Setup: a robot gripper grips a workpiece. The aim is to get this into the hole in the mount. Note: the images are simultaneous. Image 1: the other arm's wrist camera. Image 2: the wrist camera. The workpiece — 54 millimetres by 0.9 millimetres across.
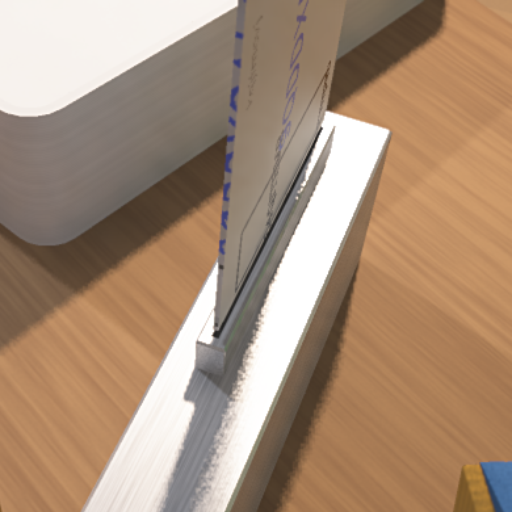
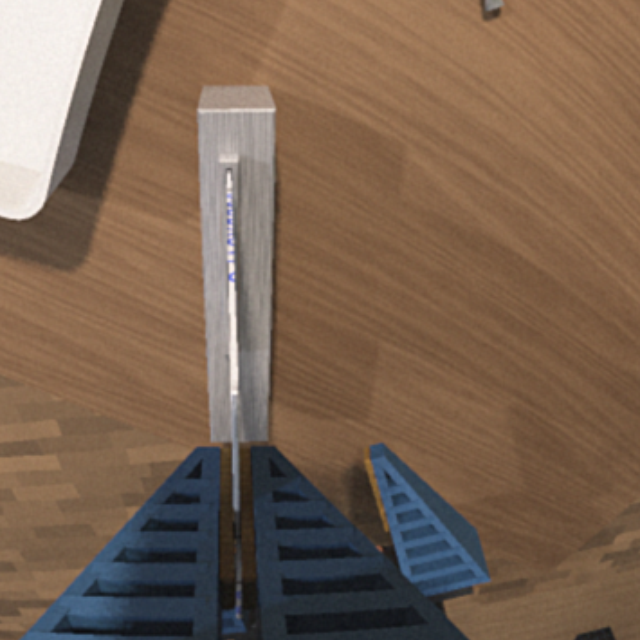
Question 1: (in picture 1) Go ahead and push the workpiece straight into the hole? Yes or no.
Yes. It's lined up and straight, so push it straight in.
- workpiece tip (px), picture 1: [274, 214]
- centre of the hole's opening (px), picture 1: [273, 221]
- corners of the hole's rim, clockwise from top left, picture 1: [316, 128], [322, 130], [220, 333], [213, 331]
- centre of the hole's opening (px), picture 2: [230, 265]
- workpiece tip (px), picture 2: [230, 267]
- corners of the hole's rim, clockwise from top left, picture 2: [226, 171], [231, 171], [233, 346], [229, 346]
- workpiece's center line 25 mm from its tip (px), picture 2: [231, 317]
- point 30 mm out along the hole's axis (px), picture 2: [231, 325]
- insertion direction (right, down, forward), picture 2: [-0.04, -0.63, 0.78]
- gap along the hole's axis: 0.0015 m
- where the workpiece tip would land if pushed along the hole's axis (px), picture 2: [230, 265]
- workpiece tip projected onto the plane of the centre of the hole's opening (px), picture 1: [273, 221]
